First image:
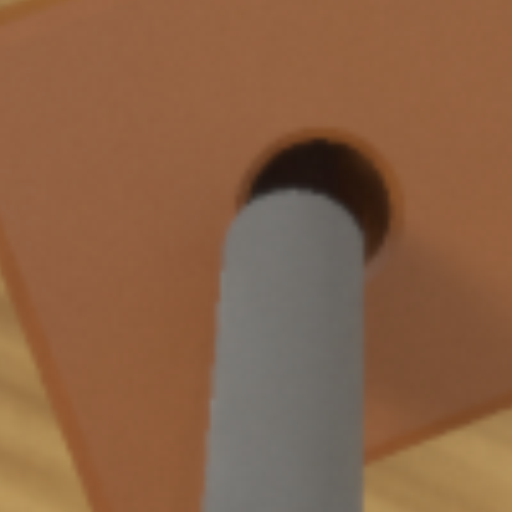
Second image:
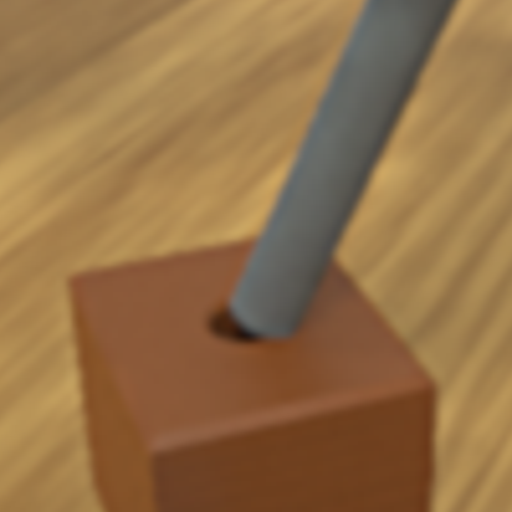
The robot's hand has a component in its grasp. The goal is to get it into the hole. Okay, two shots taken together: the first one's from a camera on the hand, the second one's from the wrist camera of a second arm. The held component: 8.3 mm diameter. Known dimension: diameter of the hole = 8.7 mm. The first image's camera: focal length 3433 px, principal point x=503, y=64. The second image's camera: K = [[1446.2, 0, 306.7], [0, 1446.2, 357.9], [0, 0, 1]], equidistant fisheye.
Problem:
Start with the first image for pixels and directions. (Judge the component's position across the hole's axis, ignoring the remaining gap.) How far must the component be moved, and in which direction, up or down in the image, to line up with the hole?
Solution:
2 mm up
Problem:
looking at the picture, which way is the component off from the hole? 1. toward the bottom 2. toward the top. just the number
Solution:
1
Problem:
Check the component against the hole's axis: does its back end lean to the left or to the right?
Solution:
Left
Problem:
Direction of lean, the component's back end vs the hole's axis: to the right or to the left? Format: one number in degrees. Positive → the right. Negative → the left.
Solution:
-6
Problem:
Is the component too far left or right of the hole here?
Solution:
left
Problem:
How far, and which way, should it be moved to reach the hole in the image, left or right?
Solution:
2 mm right
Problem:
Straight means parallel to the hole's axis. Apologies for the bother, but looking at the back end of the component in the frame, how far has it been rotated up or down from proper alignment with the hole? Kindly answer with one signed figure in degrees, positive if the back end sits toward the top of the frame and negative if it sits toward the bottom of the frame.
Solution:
-22°
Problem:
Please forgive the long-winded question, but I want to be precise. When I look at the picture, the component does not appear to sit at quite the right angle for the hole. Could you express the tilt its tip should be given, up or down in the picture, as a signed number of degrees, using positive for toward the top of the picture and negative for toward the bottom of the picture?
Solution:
-22°
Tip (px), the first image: x=293, y=253
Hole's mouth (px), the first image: x=319, y=212
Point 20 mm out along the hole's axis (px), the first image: x=356, y=245
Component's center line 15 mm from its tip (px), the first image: x=288, y=379
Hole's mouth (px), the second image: x=246, y=318
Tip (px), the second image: x=265, y=313
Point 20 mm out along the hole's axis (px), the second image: x=240, y=160
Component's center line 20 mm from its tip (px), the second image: x=330, y=173
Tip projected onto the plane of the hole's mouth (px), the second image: x=266, y=325
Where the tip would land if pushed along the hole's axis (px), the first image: x=291, y=250
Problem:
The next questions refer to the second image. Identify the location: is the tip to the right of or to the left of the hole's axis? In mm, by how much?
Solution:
2 mm right
